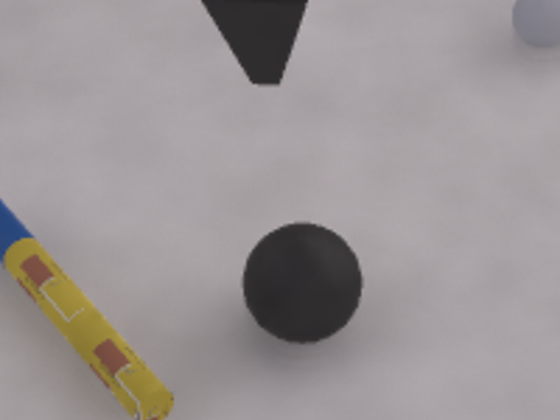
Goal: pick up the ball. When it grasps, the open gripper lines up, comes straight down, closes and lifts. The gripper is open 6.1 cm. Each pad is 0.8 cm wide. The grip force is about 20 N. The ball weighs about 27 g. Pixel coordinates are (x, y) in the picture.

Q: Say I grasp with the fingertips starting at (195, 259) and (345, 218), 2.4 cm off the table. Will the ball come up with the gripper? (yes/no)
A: no
